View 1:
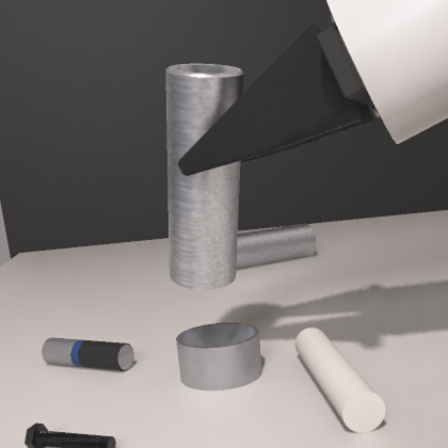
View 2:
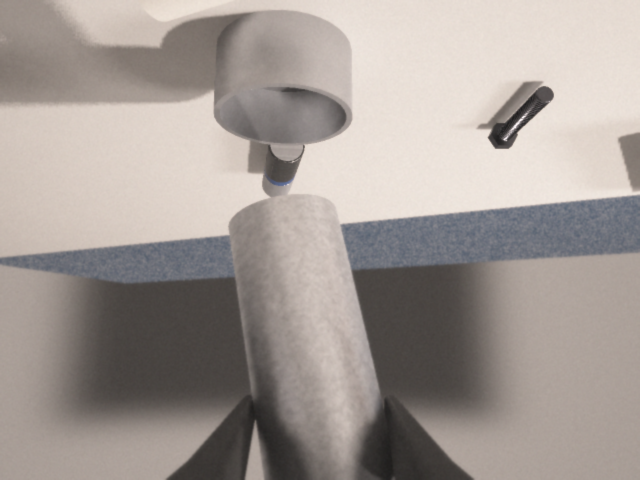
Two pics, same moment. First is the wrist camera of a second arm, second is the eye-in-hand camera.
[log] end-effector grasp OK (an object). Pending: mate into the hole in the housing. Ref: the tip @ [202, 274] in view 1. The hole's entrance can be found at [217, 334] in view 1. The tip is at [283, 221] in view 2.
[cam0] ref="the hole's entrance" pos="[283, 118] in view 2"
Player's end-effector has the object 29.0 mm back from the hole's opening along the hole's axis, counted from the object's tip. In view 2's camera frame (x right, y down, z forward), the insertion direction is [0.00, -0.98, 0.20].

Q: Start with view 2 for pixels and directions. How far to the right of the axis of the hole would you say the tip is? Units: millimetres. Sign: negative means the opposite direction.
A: 0.3
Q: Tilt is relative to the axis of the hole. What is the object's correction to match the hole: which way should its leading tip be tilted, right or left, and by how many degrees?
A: Right, 10.5 degrees
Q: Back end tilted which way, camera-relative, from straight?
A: Toward the camera.
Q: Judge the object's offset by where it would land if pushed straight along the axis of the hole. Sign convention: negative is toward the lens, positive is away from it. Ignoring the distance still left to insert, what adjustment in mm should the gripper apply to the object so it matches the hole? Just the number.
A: -4.4
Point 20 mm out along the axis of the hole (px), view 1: [213, 293]
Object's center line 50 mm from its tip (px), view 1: [203, 168]
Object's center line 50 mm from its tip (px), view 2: [317, 404]
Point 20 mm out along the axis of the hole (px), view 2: [282, 185]
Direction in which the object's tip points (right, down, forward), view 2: [-0.20, -0.91, 0.37]
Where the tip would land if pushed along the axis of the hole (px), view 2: [284, 125]
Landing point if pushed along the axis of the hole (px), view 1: [208, 334]
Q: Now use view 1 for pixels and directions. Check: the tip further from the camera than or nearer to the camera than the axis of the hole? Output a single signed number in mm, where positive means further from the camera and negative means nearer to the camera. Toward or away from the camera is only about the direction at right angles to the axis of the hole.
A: 1.6
